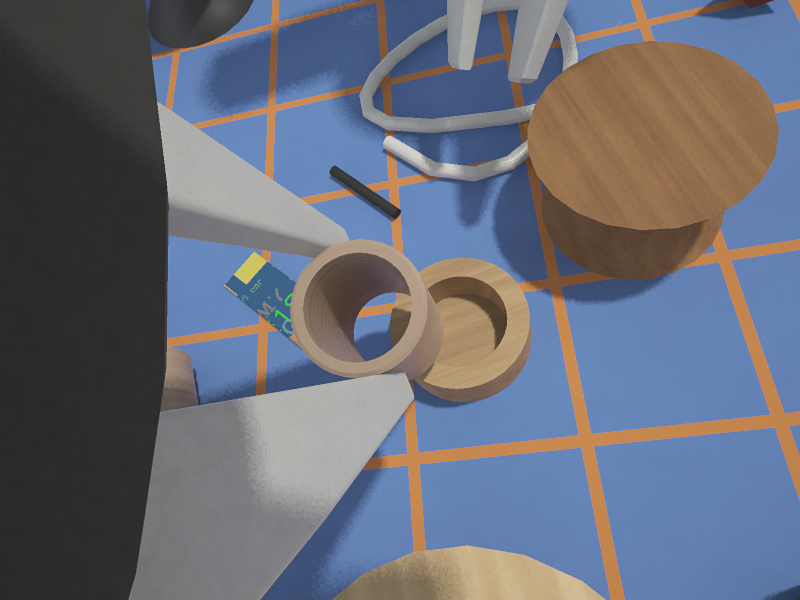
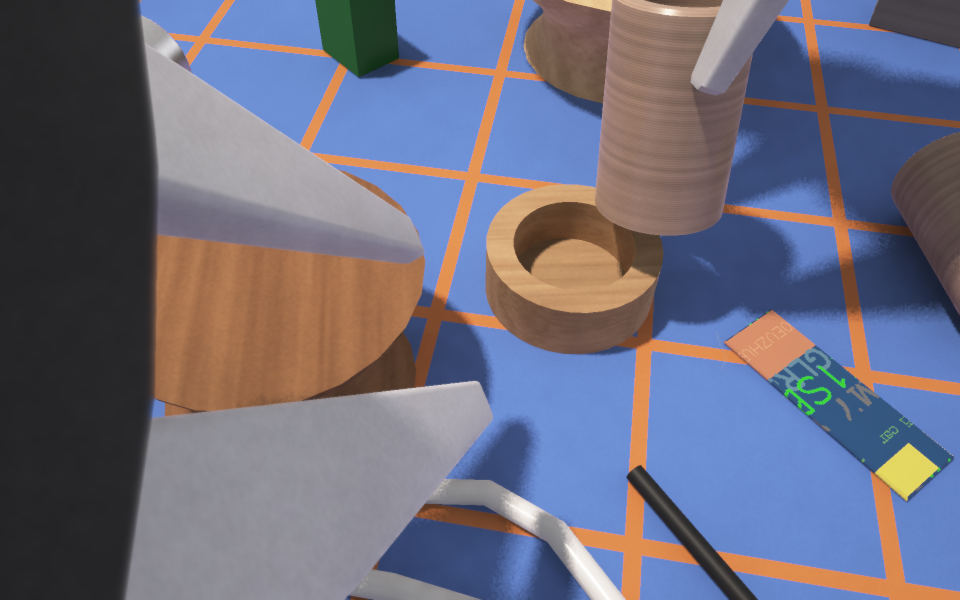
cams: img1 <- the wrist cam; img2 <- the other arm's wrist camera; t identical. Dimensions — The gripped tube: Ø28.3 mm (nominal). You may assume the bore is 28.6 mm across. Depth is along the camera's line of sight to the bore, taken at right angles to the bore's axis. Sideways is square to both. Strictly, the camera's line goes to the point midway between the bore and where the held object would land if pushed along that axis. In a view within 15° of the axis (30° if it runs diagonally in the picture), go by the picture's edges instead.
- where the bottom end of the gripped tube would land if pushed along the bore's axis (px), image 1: (401, 345)

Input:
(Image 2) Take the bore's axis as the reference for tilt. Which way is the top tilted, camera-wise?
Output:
Away from the camera.

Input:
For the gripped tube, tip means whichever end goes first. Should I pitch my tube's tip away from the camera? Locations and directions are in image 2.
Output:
Yes.

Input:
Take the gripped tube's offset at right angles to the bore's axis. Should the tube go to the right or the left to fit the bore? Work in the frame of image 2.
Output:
It should go to the left.

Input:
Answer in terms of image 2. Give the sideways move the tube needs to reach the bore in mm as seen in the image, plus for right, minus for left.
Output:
-16.8 mm

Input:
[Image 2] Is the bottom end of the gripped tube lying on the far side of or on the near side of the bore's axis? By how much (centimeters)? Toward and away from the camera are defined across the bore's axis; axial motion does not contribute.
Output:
far side, 0.65 cm

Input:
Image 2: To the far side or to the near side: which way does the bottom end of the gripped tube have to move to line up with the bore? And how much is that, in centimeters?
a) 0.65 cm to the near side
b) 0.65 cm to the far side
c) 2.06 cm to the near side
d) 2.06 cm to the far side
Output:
a
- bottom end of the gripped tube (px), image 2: (658, 203)

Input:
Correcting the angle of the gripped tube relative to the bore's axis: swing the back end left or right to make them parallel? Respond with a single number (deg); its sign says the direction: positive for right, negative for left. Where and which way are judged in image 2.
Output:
4
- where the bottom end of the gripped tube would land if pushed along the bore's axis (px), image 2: (649, 237)
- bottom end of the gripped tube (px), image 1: (392, 332)
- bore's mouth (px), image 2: (574, 244)
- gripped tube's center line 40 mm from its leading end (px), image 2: (682, 23)
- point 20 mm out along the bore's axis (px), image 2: (583, 179)
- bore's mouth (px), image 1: (457, 320)
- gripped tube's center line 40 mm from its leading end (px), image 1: (363, 311)
